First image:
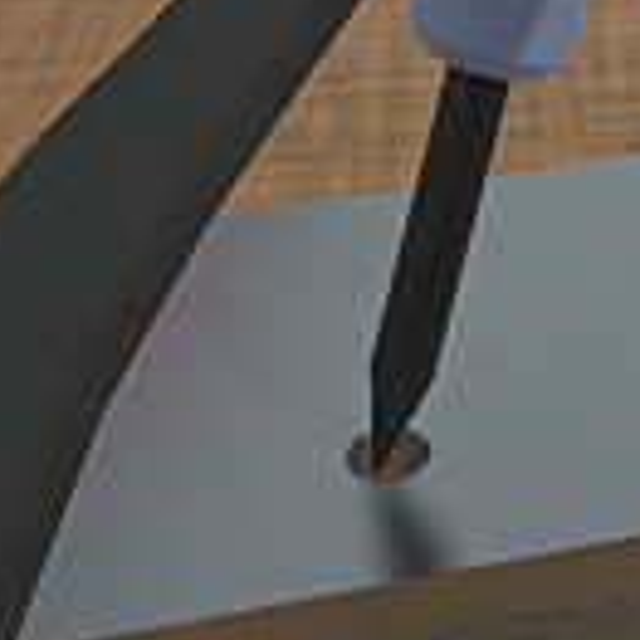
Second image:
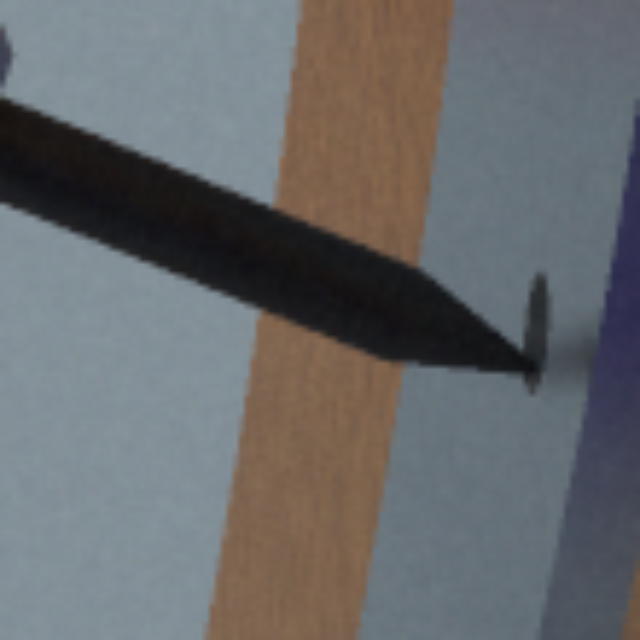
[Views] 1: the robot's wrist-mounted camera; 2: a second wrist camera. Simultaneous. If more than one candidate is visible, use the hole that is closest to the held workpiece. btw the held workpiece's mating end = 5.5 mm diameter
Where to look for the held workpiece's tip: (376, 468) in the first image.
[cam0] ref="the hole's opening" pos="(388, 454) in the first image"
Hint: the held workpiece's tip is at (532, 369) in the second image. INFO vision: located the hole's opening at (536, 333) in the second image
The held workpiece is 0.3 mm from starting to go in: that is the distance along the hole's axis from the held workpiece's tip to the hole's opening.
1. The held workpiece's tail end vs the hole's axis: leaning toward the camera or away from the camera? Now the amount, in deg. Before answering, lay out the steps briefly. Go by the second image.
If it were straight, the held workpiece would be seen about 79° from end-on
It's seen about 75° from end-on
Its tail end leans 79 - 75 = 4° toward the camera, so its tip points away from the camera
Answer: 4° toward
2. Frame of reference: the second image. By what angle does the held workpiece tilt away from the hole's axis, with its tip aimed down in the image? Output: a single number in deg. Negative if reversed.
18
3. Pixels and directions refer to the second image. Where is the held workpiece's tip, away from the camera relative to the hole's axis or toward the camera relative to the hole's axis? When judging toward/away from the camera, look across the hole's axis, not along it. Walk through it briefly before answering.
The second image: tip at (532, 369), hole at (536, 333)
The first image: tip at (376, 468), hole at (388, 454)
Let g be the gap along the axis, d the offset away from the second image's camera, and s the offset downward in the second image
s ≈ 2.0 mm
In the second image it looks 0.0 mm out along the axis: 0.98 g + 0.19 d = 0.0
In the first image it looks -1.0 mm across the axis (right is positive): -0.55 d - 0.83 s = -1.0
Solving: g = 0.2 mm, d = -1.2 mm
Answer: Toward
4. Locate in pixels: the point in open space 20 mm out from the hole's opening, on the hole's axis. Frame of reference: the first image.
(377, 225)
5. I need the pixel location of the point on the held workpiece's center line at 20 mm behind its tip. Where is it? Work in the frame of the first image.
(439, 228)
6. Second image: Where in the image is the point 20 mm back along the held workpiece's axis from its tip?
(213, 236)
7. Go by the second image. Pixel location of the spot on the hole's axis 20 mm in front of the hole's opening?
(191, 311)
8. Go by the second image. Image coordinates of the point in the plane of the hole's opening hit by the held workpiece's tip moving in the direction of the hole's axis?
(537, 369)
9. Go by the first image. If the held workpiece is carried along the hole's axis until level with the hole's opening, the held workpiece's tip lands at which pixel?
(376, 471)
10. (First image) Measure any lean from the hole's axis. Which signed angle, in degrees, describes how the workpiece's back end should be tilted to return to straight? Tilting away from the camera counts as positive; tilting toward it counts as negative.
-6°
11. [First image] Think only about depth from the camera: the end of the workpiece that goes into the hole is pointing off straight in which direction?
Toward the camera
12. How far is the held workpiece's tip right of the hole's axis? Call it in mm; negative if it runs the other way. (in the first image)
-1.0
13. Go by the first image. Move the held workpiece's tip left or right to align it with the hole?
Right
